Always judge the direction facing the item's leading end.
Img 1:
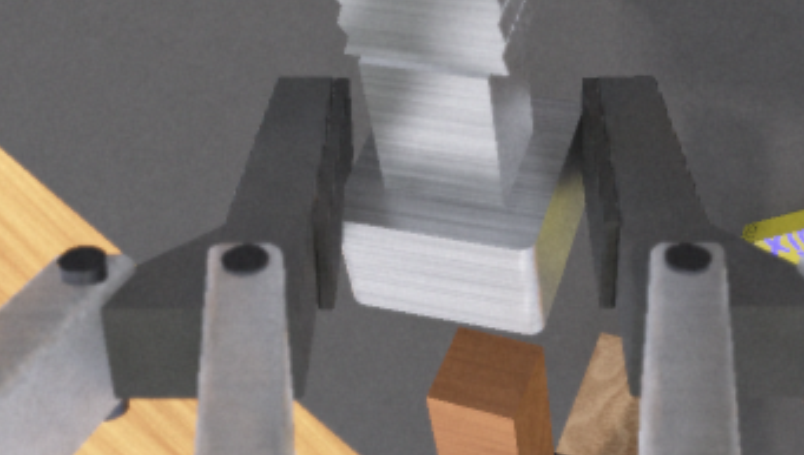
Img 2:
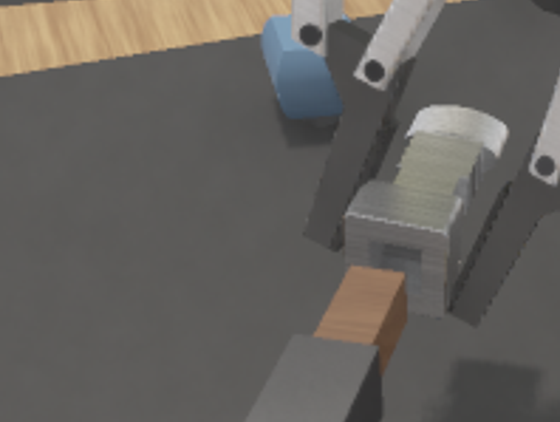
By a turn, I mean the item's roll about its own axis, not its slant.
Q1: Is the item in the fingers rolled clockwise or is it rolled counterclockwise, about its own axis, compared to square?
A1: counterclockwise

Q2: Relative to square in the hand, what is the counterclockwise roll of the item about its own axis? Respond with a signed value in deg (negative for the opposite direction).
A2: +17

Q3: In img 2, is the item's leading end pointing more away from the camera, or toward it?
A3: toward
